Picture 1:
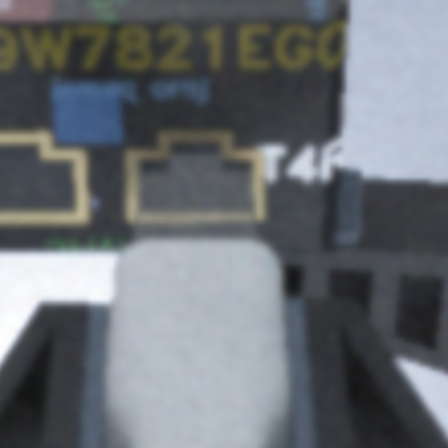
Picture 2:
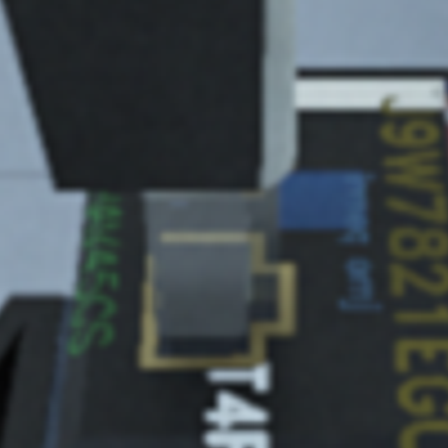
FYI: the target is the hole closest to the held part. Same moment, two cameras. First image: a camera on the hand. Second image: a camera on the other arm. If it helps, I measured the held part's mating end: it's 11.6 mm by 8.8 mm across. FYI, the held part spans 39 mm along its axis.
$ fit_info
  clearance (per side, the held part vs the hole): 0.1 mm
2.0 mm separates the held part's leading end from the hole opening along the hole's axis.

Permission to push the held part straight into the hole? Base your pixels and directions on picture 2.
Yes. It's lined up and straight, so push it straight in.
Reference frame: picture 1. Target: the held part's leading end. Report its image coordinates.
(195, 197)
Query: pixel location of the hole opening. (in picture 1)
(195, 186)
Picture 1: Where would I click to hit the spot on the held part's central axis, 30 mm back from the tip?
(197, 402)
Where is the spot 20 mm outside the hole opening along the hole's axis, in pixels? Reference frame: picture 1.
(196, 312)
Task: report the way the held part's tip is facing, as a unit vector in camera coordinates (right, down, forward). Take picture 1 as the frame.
[-0.01, -0.61, 0.79]
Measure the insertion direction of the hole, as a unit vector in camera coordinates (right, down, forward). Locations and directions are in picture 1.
[-0.01, -0.61, 0.79]
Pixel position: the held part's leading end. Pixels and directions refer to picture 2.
(203, 278)
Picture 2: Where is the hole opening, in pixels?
(204, 298)
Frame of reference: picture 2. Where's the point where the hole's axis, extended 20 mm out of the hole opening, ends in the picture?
(195, 88)
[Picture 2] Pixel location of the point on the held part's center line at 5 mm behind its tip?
(201, 229)
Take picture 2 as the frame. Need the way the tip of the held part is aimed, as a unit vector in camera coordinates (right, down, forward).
[0.01, 0.72, 0.69]
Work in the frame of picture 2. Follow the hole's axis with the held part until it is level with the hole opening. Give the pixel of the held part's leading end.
(204, 298)
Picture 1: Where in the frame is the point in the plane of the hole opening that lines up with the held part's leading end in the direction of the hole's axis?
(195, 186)
